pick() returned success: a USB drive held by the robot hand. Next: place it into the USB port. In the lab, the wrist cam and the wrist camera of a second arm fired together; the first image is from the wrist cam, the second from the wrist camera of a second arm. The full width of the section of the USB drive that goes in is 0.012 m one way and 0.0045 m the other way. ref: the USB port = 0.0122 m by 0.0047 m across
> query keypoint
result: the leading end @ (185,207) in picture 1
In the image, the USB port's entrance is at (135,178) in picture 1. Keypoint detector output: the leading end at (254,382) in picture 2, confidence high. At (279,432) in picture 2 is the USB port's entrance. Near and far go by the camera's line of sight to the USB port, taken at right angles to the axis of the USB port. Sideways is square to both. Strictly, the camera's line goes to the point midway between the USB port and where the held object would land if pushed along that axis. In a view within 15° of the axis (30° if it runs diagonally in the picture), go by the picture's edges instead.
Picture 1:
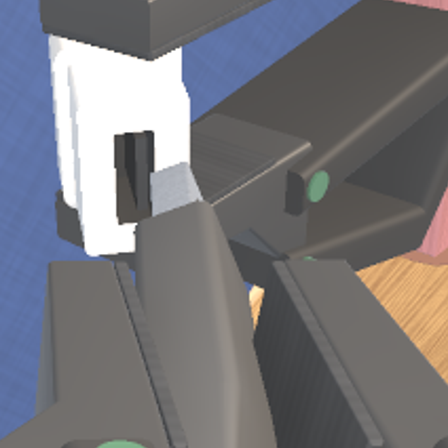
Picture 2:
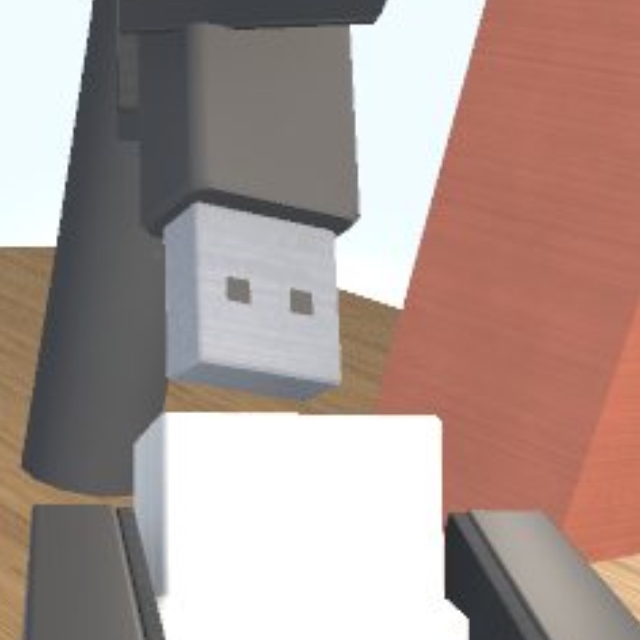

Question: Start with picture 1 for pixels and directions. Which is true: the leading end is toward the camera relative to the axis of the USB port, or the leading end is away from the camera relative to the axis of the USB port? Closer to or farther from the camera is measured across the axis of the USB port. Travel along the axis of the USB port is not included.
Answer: Away
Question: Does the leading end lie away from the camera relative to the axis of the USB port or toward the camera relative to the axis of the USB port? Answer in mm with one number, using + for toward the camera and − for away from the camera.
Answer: -5
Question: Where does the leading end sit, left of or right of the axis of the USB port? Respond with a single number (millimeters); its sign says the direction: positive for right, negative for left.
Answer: 4
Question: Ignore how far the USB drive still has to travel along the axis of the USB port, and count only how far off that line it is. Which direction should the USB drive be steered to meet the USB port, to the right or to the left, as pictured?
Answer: It should be steered to the left.
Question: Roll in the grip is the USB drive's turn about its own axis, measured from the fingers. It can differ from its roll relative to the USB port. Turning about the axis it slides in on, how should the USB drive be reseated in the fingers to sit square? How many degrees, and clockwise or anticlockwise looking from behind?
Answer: 28 degrees clockwise
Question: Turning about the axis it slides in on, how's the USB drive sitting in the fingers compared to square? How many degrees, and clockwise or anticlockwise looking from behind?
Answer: 28 degrees anticlockwise
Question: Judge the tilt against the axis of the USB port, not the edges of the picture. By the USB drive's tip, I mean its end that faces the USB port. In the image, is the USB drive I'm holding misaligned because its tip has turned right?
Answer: Yes
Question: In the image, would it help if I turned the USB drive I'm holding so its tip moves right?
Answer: No
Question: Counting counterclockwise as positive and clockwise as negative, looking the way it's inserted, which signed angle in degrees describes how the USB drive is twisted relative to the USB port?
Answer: 20°
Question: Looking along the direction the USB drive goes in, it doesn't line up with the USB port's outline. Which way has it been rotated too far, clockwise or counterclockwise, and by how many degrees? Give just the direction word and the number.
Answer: counterclockwise 20
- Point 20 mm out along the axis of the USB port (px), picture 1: (162,269)
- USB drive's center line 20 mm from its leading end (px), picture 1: (196,303)
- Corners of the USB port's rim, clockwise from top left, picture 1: (113,134), (154,129), (156,221), (117,225)
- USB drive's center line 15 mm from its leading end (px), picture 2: (248,190)
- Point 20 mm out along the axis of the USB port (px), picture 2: (276,176)
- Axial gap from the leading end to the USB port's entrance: 2 mm
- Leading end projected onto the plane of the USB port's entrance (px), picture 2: (255,416)
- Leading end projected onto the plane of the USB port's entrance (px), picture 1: (181,197)
